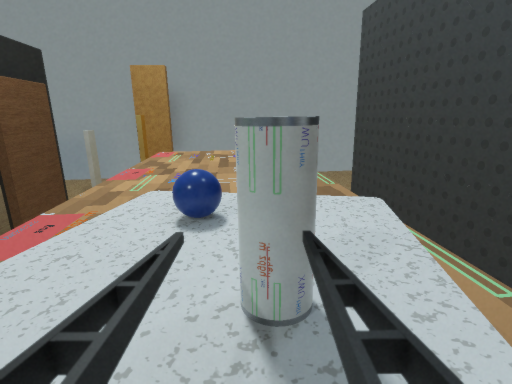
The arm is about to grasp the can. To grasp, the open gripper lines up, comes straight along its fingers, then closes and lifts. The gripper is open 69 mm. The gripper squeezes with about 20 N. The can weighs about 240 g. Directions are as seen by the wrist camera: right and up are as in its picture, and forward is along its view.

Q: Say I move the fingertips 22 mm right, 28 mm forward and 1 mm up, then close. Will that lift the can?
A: Yes

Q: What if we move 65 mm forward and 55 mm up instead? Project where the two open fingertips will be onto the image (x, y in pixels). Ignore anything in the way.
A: (203, 156) and (289, 154)

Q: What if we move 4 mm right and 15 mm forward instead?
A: (196, 233) and (305, 232)

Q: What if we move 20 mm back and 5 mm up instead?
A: (174, 232) and (308, 231)

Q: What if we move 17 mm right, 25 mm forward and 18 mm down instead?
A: (218, 258) and (322, 256)

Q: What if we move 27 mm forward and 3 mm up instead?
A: (193, 226) and (296, 225)

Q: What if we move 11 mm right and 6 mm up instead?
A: (203, 226) and (322, 225)

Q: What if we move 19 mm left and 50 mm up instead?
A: (151, 150) and (270, 149)

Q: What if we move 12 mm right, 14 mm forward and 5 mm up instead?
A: (208, 225) and (318, 224)
